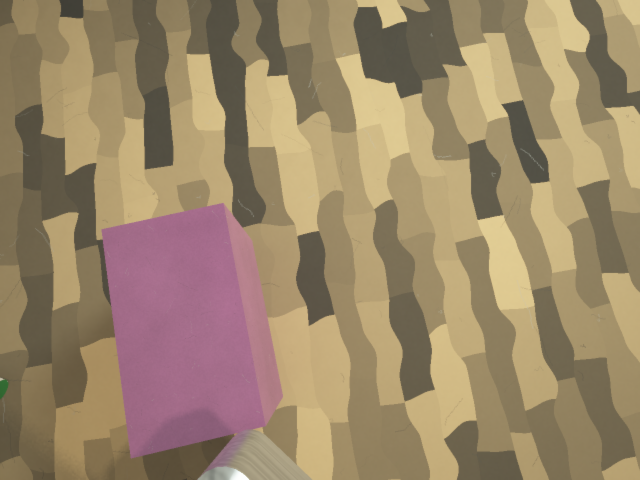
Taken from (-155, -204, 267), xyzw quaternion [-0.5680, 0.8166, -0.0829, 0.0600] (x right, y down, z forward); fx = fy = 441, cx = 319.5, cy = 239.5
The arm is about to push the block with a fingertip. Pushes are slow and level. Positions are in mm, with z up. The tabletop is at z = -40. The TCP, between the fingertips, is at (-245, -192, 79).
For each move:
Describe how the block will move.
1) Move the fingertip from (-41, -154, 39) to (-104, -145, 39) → It slides along with almost no turn.
